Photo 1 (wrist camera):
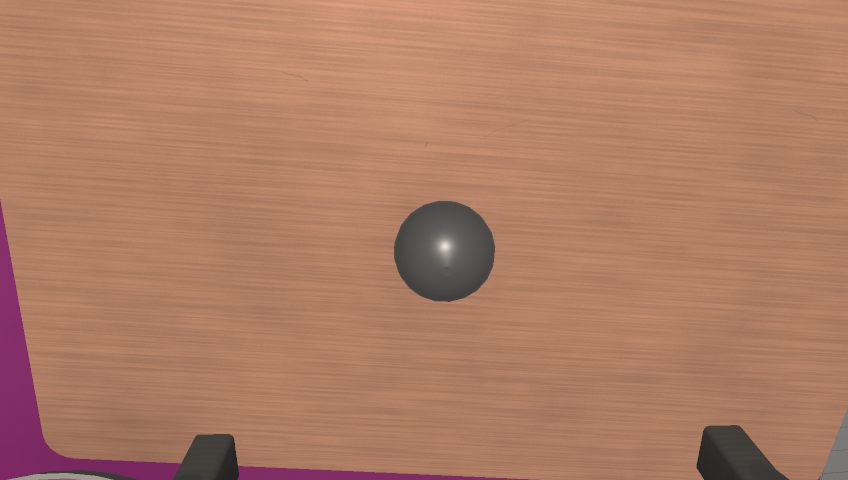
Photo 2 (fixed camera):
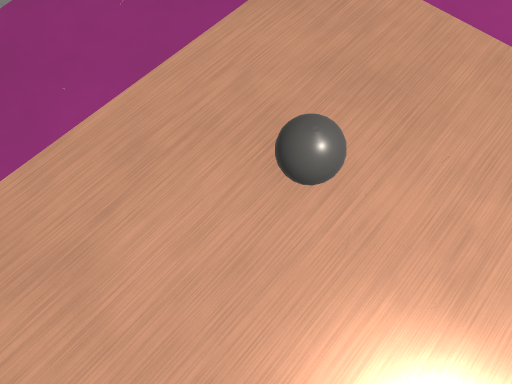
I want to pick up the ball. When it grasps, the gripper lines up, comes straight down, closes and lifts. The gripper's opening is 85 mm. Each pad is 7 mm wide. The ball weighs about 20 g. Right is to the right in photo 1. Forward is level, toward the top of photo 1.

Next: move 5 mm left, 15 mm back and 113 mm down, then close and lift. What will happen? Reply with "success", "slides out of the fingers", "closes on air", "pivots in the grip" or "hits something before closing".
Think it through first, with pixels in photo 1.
Open fingertips: (312, 278) and (538, 275)
Their height above the table: 36 mm
Way in: clear.
The fingers overlap it by 5 mm from their tips.
They meet a corner or a slope.
That's too steep for friction to hold.
Answer: slides out of the fingers
